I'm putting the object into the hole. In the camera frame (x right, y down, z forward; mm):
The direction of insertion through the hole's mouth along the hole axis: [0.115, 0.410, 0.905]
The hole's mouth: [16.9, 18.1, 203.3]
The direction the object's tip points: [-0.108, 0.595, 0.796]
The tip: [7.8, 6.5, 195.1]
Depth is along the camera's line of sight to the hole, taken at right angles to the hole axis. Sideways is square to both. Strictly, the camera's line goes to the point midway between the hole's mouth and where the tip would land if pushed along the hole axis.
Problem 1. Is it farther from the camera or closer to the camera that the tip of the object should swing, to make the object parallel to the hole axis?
farther
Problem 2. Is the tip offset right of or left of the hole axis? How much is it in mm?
7 mm left
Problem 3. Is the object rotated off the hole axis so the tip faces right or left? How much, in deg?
14 degrees left
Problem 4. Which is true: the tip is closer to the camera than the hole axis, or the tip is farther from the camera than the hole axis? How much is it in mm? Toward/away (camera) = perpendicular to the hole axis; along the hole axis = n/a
8 mm farther
